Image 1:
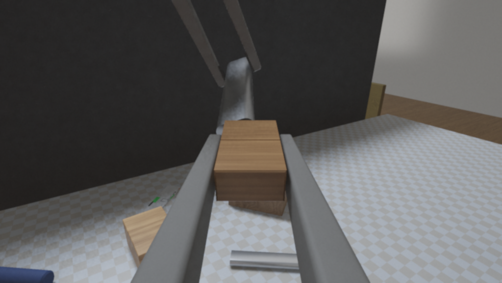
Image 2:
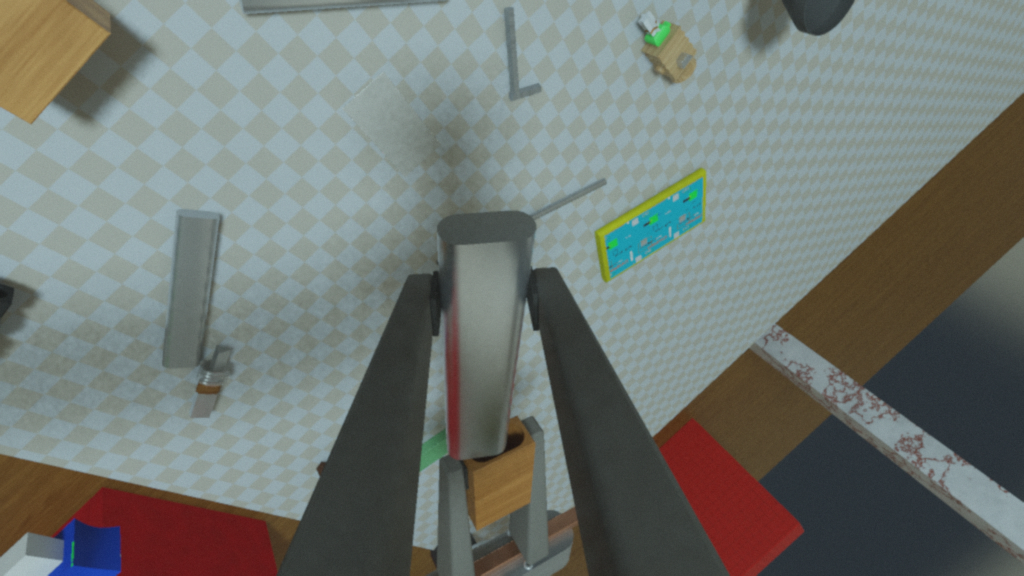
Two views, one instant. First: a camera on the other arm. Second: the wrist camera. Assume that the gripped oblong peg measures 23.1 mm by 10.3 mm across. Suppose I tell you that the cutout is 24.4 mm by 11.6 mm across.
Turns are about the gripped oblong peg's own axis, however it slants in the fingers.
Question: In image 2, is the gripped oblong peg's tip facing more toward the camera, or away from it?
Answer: away
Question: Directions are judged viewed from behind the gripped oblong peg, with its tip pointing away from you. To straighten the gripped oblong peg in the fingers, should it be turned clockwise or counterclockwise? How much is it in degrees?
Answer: clockwise, 6°
